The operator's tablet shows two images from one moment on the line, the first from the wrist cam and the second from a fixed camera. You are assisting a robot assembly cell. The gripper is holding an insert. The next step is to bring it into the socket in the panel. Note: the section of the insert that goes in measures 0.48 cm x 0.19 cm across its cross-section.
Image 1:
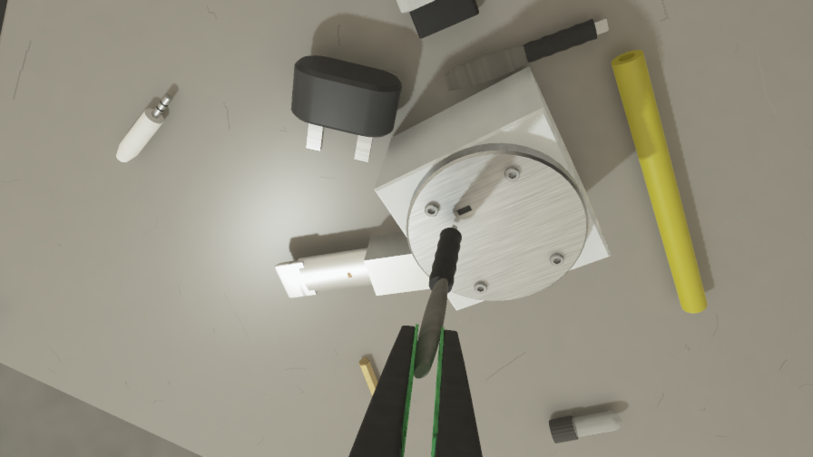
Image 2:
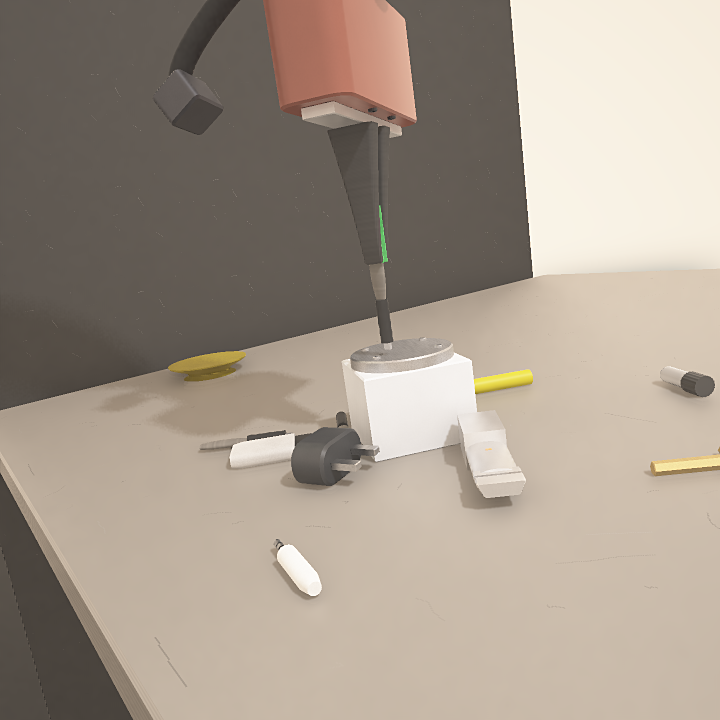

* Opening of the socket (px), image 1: (464,210)
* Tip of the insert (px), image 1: (452,229)
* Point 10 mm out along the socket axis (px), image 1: (464,225)
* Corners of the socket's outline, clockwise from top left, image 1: (456,210), (469,205), (472,210), (459,215)
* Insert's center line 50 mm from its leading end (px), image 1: (431,327)
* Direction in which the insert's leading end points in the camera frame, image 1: [0.19, -0.55, 0.81]
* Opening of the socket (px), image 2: (381,354)
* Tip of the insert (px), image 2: (388,349)
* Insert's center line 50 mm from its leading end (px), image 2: (376,269)
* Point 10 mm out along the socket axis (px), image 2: (379,338)
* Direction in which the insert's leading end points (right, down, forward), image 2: [0.15, 0.95, 0.29]
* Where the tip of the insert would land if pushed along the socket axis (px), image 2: (389,355)
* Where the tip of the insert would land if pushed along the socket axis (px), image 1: (452,223)
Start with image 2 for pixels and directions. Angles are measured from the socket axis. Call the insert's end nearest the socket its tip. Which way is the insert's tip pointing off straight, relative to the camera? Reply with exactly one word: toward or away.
away
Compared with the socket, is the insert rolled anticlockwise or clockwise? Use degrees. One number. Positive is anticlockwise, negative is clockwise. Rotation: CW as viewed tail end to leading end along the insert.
33
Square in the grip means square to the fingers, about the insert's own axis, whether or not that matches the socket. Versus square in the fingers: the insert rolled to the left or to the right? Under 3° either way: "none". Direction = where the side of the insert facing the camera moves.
Left
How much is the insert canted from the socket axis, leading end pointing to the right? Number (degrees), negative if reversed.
1
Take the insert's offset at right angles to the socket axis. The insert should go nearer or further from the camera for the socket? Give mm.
Further, 5.5 mm.
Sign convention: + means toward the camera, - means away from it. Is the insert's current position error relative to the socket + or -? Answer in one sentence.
The error is +.
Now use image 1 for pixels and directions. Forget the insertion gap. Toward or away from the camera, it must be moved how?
Toward the camera
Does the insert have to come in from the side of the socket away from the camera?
Yes
